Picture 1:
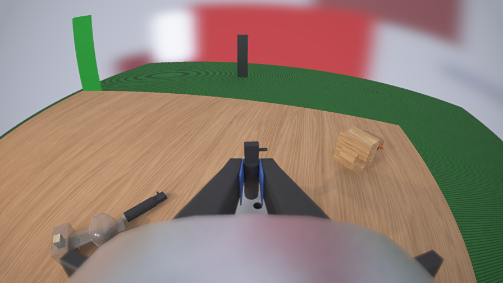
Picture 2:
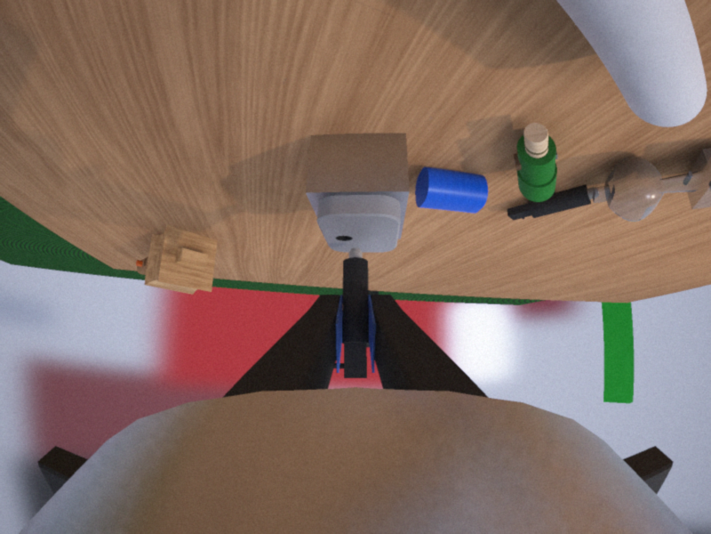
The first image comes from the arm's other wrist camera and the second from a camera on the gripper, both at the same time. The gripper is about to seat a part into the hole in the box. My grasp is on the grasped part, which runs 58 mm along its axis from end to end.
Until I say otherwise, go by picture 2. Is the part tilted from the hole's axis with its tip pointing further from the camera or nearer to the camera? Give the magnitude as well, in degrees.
Further, 6 deg

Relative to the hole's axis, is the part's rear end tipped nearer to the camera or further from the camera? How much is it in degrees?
Nearer, 6 deg

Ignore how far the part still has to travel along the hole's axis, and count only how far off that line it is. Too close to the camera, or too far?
Too far.

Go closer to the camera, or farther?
Closer.

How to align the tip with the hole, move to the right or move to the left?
Left

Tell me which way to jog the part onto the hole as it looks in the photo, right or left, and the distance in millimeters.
Left, 5 millimeters
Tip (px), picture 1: (251, 198)
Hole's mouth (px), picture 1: (257, 205)
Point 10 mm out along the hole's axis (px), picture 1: (258, 197)
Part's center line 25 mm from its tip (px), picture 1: (251, 178)
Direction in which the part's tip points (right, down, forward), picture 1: [0.00, 0.79, 0.61]
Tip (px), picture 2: (355, 249)
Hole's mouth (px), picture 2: (344, 238)
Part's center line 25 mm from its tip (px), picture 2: (355, 302)
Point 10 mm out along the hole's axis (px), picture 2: (343, 259)
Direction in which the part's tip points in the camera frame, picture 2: [0.00, -0.94, 0.34]
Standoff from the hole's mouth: 4 mm
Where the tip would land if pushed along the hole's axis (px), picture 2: (355, 241)
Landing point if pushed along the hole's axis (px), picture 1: (251, 201)

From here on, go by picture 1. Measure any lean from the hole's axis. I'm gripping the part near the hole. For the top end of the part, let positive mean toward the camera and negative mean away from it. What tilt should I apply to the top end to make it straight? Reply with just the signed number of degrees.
-6

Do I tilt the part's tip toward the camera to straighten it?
Yes.
